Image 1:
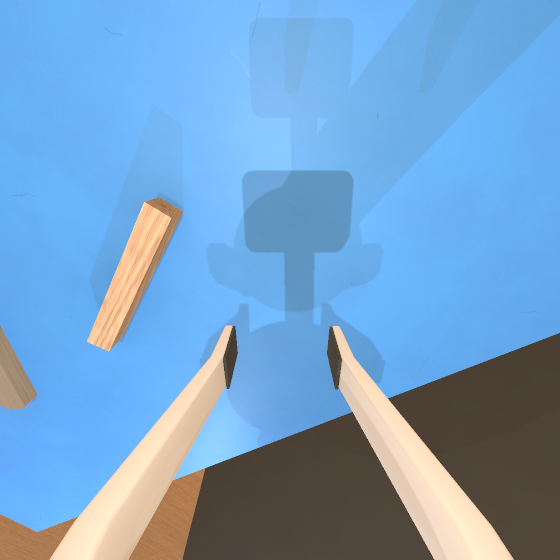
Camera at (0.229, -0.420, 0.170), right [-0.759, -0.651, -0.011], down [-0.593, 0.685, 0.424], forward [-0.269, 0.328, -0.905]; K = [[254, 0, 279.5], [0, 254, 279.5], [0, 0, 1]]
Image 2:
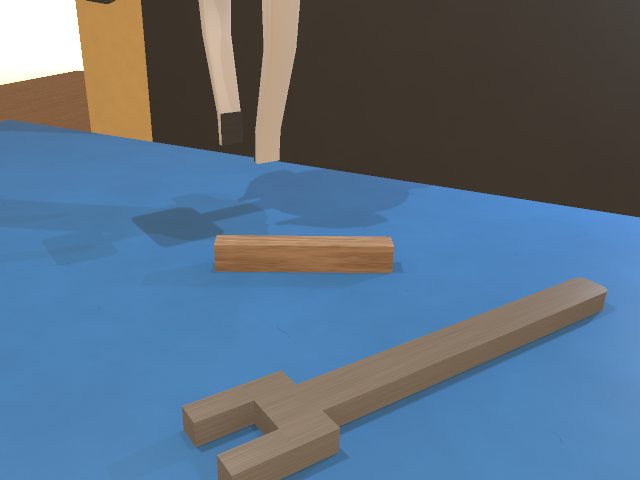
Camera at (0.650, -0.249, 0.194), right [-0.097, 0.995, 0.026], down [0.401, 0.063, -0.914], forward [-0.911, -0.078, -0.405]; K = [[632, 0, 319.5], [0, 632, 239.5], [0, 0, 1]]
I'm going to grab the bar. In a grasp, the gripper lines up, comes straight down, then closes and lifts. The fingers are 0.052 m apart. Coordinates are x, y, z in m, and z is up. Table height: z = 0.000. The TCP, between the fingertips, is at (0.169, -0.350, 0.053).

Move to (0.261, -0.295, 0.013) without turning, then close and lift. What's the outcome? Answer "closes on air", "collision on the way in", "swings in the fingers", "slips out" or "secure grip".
secure grip
